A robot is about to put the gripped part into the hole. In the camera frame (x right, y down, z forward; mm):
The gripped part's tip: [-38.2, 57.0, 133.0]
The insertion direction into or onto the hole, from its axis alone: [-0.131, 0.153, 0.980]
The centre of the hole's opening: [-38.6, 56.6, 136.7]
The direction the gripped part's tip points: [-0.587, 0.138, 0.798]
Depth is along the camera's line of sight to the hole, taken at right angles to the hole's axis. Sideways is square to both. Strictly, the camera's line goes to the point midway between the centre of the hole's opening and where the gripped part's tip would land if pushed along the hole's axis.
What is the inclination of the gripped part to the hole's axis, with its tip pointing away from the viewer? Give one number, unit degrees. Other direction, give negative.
+15.3
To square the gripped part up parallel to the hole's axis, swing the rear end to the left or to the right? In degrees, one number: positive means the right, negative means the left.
-24.2
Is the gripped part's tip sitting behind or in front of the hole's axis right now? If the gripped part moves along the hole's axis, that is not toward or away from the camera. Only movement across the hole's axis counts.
behind
